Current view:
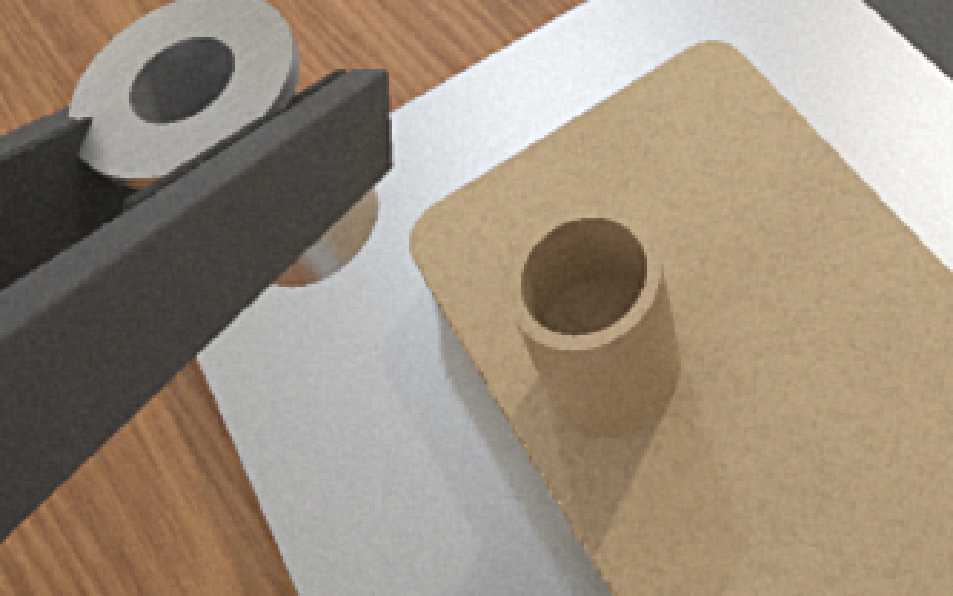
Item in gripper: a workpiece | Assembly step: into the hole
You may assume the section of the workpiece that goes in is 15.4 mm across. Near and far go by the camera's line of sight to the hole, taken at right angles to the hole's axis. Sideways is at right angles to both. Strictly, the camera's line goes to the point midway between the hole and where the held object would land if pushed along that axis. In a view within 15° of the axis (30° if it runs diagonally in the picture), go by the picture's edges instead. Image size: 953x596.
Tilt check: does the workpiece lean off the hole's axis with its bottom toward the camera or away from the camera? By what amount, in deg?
Away, 1 deg
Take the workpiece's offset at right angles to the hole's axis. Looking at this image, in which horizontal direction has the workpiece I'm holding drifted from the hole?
To the left.
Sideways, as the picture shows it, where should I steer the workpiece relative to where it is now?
Further right
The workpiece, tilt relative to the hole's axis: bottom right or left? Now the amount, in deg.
Right, 5 deg
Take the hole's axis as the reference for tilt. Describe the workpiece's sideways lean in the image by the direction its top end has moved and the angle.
Left, 5°
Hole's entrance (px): [584, 274]
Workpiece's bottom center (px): [312, 223]
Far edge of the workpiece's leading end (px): [294, 174]
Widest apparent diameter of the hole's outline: 132 px
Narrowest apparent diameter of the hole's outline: 112 px
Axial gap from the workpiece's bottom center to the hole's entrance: 36.1 mm
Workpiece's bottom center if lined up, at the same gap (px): [541, 137]
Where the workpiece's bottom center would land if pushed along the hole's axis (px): [395, 353]
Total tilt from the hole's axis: 5 deg
